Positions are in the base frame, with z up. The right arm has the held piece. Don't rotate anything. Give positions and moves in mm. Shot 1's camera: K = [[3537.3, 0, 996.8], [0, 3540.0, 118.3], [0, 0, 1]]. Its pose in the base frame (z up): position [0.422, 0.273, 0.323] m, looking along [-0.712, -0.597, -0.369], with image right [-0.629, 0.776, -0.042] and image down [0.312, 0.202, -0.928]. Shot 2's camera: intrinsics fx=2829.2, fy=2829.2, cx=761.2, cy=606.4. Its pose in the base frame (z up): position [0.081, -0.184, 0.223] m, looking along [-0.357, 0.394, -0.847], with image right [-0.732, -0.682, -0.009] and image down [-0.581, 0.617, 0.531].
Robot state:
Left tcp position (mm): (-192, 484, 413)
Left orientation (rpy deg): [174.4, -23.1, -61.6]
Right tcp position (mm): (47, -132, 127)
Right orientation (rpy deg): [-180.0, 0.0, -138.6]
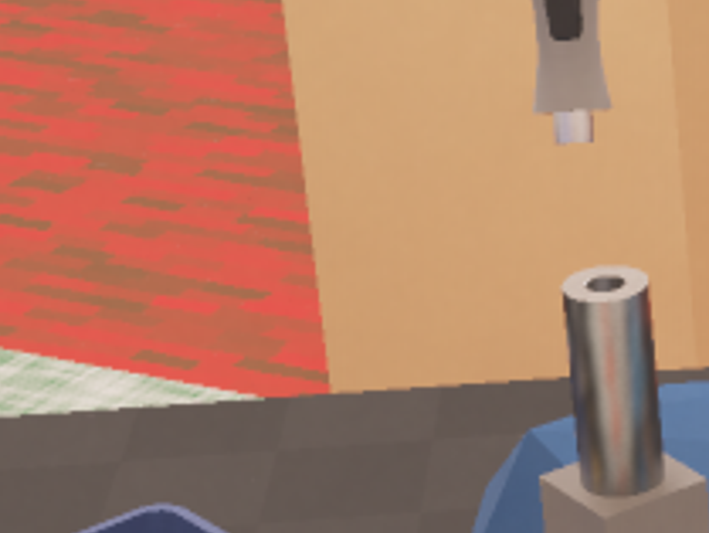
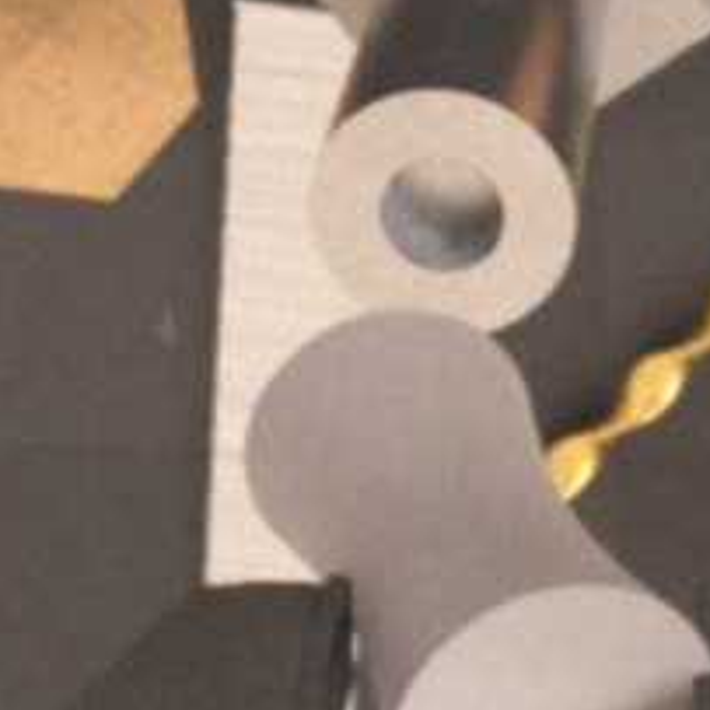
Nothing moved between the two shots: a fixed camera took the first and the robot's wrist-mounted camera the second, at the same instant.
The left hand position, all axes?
(-192, 484, 413)

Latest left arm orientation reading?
[174.4, -23.1, -61.6]

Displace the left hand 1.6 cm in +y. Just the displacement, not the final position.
(0, 16, 0)
